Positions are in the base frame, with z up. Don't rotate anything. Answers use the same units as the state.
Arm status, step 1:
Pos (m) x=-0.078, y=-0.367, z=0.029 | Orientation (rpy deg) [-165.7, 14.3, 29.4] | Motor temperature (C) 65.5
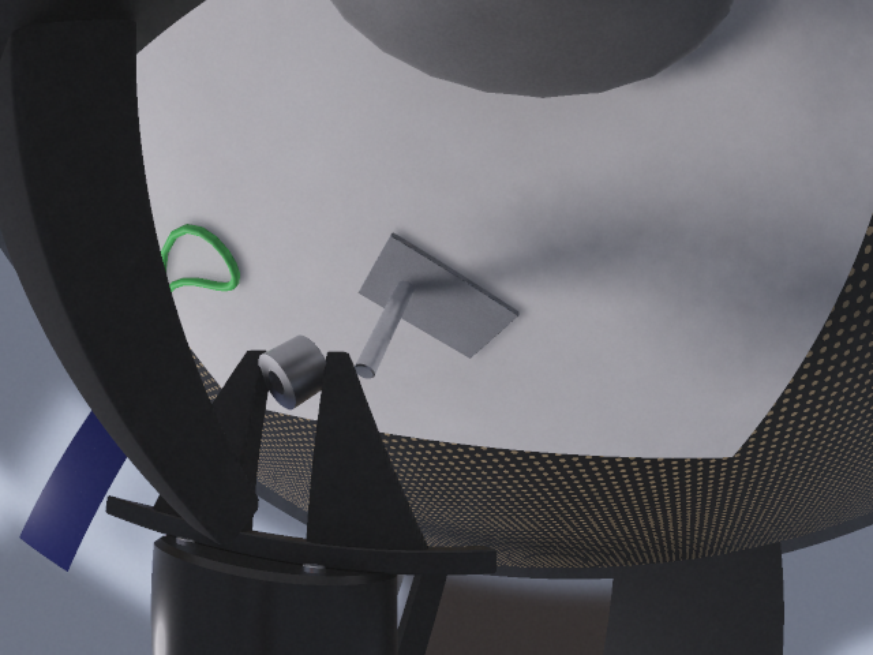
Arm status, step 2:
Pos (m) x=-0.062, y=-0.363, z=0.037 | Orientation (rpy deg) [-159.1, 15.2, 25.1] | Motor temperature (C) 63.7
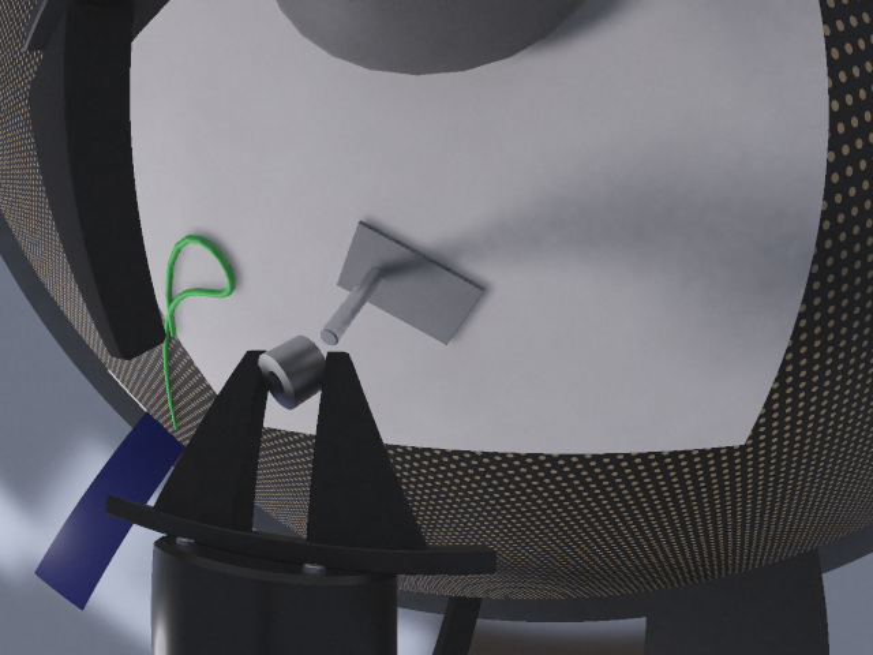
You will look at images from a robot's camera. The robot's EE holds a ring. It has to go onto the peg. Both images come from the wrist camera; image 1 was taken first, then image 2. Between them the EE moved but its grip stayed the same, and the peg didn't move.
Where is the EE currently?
x=-0.062, y=-0.363, z=0.037

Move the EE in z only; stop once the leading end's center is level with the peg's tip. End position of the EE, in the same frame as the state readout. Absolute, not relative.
x=-0.062, y=-0.363, z=0.025
